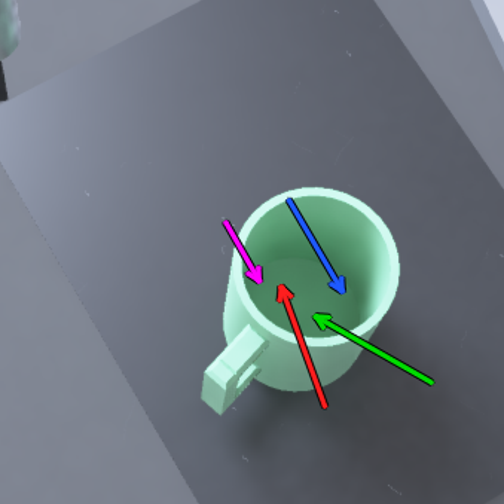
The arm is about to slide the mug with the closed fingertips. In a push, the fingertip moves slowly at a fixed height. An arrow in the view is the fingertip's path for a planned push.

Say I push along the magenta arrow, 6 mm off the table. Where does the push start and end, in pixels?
From (225, 222) to (259, 280)

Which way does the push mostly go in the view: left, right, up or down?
down

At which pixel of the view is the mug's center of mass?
(293, 309)

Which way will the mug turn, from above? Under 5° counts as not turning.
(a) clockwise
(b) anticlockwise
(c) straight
c
